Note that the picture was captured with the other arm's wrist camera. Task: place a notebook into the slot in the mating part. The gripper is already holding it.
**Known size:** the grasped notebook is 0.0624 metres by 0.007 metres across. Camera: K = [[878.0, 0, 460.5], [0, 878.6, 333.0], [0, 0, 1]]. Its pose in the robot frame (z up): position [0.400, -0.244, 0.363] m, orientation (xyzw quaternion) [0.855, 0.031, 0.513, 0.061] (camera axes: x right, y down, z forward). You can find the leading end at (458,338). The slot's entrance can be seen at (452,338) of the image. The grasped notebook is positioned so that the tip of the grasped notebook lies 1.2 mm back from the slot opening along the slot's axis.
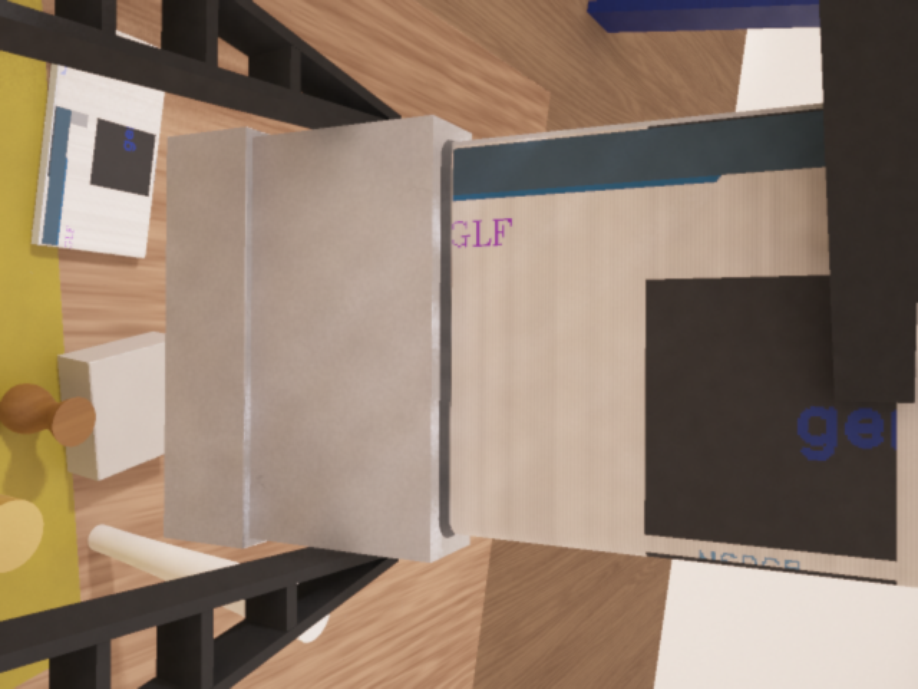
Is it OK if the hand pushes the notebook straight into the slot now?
Yes. It's lined up and straight, so guide it straight in.
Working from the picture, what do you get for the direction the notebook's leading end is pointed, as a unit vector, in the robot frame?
[-0.03, -0.13, -0.99]
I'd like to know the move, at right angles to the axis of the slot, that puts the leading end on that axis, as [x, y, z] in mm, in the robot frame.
[0.0, 0.0, 0.0]
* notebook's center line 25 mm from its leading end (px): (609,339)
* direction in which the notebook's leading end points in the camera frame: [-0.89, 0.00, 0.45]
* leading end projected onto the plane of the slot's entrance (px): (452,338)
